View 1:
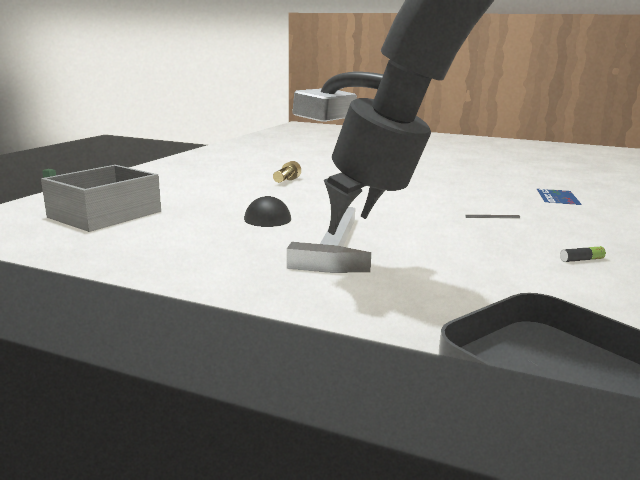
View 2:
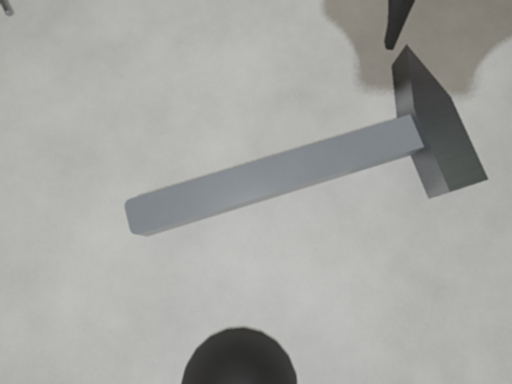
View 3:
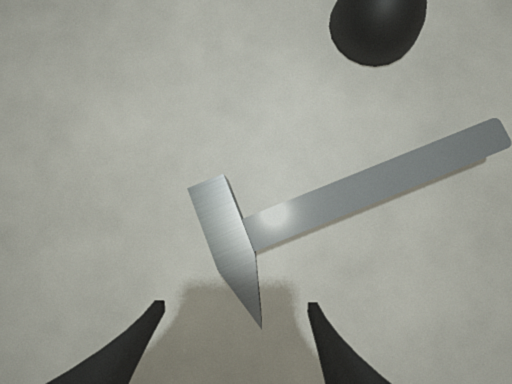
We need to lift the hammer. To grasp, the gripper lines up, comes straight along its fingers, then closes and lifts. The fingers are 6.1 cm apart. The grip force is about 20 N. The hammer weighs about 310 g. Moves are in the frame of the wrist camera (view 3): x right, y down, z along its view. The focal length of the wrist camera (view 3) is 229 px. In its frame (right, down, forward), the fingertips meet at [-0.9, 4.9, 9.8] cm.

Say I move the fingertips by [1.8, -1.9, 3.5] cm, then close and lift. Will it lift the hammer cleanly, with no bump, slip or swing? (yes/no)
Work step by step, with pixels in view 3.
Open fingertips: [219, 242] and [324, 243]
Their height above the table: 1.7 cm
Way in: a finger hits the hammer at [216, 252].
Answer: no

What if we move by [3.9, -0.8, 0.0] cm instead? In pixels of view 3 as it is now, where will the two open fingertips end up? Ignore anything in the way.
[256, 286] and [399, 288]
